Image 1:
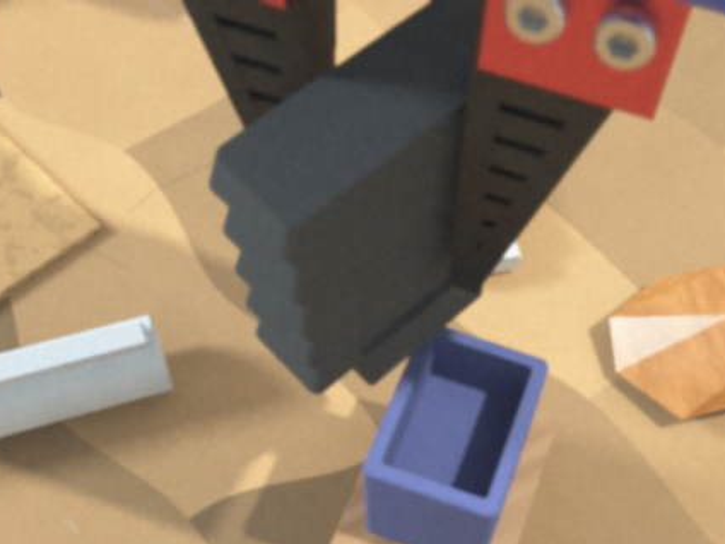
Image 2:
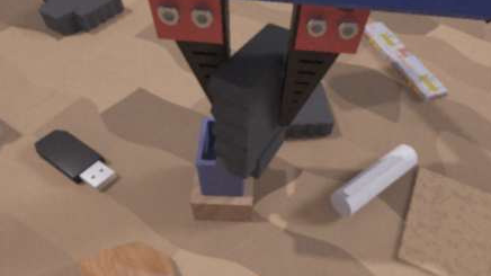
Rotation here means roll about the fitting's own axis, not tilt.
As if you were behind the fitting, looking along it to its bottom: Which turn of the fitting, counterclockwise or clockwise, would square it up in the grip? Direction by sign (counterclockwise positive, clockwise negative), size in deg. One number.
27

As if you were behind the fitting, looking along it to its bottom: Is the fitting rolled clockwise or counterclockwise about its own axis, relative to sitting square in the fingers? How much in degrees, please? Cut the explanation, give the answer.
27° clockwise
